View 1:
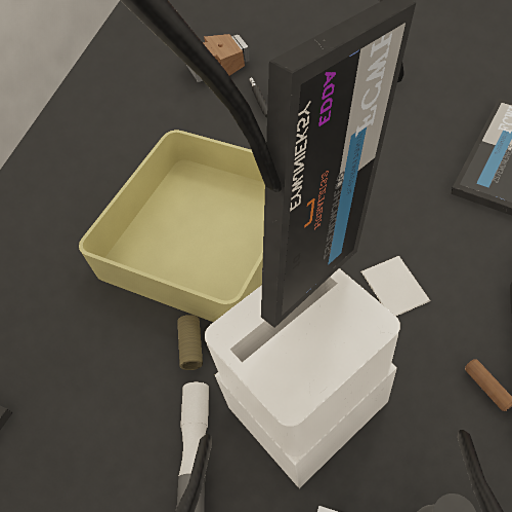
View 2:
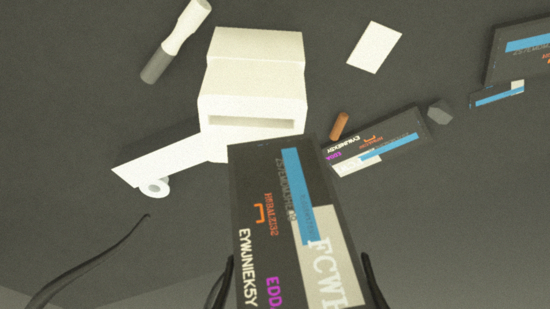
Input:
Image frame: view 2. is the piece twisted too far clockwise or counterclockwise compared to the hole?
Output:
counterclockwise

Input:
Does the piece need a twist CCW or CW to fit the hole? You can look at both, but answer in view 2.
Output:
It needs a 7° twist CW.

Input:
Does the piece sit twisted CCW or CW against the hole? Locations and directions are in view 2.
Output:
It sits twisted 7° CCW.

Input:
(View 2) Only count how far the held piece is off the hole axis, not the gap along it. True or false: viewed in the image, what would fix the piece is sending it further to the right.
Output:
False

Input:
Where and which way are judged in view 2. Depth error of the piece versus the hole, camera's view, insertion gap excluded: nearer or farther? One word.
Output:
farther

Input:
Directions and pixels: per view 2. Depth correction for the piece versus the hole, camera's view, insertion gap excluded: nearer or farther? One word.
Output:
nearer

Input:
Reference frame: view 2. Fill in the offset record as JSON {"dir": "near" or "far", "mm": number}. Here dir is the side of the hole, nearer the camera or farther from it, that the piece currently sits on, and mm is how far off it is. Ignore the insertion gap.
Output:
{"dir": "far", "mm": 3.1}

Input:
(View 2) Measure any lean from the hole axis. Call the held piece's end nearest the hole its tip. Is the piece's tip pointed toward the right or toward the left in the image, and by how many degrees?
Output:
Toward the left, 9°
